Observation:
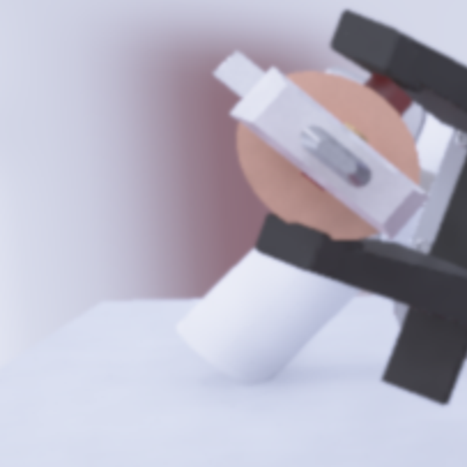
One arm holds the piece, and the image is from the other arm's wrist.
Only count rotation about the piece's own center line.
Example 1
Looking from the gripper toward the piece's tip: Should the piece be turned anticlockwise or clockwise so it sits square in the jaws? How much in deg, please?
Clockwise, 19°

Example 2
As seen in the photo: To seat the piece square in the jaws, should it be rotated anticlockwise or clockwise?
Anticlockwise

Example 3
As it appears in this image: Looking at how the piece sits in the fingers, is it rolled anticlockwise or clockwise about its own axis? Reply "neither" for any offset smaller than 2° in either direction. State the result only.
Clockwise
